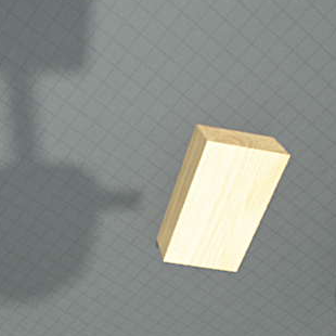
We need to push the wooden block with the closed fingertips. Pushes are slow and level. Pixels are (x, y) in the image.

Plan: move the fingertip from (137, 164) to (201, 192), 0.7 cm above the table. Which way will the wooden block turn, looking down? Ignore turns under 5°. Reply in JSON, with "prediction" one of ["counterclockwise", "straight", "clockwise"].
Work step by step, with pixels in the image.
In the image, it goes mostly right.
The center of mass is at (217, 200). Projected to the push's height, it's at (214, 196).
The push's line passes through the center of mass.
Pushing right, through the center of mass, slides it with almost no turn.
Answer: {"prediction": "straight"}
